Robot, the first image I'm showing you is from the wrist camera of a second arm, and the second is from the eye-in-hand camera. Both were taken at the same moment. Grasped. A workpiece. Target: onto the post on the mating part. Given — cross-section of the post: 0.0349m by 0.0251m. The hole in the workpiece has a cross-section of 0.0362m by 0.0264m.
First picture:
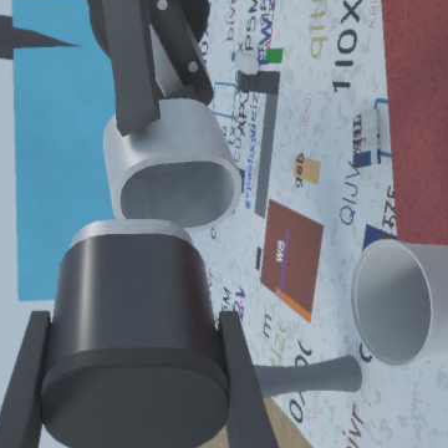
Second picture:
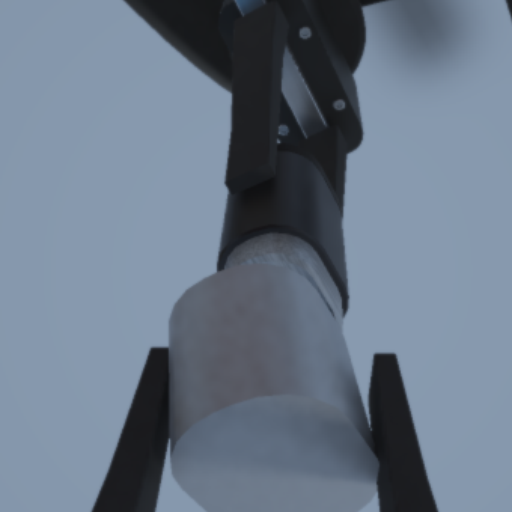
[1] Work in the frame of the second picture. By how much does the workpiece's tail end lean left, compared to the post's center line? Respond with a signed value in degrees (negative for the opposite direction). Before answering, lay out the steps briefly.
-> Leading end at (260, 339)
30 mm back along its center line: (278, 460)
If it were straight, that would be at (252, 456)
The difference has a component of 26.0 px right
At about 5.76 px/mm, that's 26.0 / 5.76 = 4.5 mm
Its tail end leans asin(4.5 / 30) = 9° that way, so its leading end points left
Final answer: -9

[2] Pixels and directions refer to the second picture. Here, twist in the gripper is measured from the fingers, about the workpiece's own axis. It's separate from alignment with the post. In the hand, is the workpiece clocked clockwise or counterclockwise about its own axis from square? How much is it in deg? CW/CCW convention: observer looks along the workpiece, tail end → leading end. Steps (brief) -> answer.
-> Across its leading end, its midline runs from (194, 369) to (328, 309)
Square in the fingers, that would run from (183, 345) to (334, 333)
So it's rolled about 27° counterclockwise
Final answer: counterclockwise, 27°

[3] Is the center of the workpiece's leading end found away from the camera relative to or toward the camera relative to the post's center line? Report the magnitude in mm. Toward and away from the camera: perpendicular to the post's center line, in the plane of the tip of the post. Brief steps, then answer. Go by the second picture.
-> The second picture: leading end at (260, 339), post at (283, 310)
The first picture: leading end at (177, 197), post at (132, 256)
Let g be the gap along the axis, d the offset away from the second picture's camera, and s the offset to the right in the second picture
s ≈ -4.9 mm
In the second picture it looks 6.1 mm out along the axis: 0.64 g + 0.77 d + 0.02 s = 6.1
In the first picture it looks 18.2 mm out along the axis: 0.61 g - 0.38 d + 0.69 s = 18.2
Solving: g = 26.6 mm, d = -14.1 mm
Final answer: toward, 14.1 mm

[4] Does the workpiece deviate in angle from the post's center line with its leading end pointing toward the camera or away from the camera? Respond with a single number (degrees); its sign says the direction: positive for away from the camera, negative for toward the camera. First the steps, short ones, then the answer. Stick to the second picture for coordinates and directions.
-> Leading end at (260, 339)
30 mm back along its center line: (278, 460)
If it were straight, that would be at (252, 456)
The difference has a component of 4.4 px away from the camera
At about 3.73 px/mm, that's 4.4 / 3.73 = 1.2 mm
Its tail end leans asin(1.2 / 30) = 2° that way, so its leading end points toward the camera
Final answer: -2
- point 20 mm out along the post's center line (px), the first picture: (131, 216)
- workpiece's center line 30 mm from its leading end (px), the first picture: (162, 144)
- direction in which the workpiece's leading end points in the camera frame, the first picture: [0.13, 0.68, -0.72]
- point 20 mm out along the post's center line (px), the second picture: (281, 367)
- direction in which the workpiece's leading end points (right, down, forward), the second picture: [-0.14, -0.63, 0.77]
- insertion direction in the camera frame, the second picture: [0.01, -0.59, 0.80]
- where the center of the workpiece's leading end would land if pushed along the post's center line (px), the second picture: (265, 264)
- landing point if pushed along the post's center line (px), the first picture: (184, 248)
